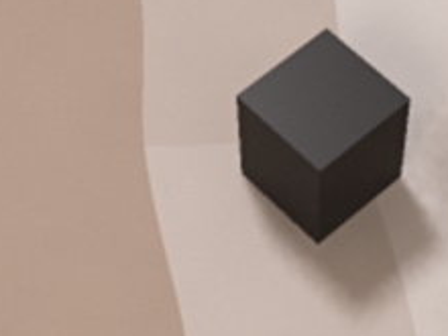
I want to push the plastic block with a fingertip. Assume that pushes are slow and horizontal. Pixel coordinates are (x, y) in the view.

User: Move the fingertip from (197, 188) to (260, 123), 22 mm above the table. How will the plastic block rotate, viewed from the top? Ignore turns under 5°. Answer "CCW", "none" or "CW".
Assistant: CW
